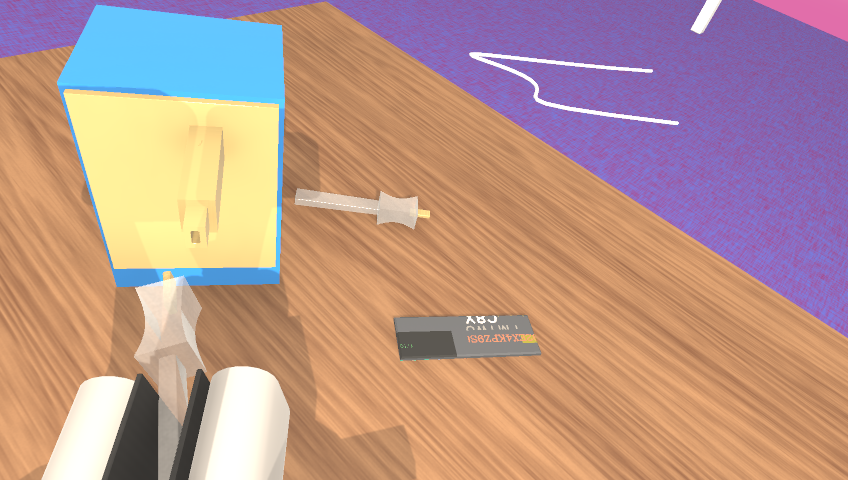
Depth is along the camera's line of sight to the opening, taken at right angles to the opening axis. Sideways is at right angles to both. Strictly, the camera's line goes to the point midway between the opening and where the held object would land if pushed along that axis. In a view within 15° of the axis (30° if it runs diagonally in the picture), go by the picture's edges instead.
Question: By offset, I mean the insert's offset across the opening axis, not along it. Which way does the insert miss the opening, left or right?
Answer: left
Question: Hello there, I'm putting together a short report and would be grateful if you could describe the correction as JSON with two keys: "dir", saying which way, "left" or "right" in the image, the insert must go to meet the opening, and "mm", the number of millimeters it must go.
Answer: {"dir": "right", "mm": 4.6}
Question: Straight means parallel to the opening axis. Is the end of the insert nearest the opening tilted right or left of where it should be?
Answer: left
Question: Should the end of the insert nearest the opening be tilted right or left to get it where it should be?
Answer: right
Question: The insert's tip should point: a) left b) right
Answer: b
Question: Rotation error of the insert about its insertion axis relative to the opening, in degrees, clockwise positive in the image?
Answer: -13
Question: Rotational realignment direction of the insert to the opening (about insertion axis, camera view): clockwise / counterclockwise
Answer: clockwise
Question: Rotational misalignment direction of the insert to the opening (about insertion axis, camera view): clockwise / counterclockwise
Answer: counterclockwise
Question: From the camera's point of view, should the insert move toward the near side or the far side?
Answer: Toward the near side.
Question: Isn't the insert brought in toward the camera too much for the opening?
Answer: No
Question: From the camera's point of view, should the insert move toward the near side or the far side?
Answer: Toward the near side.
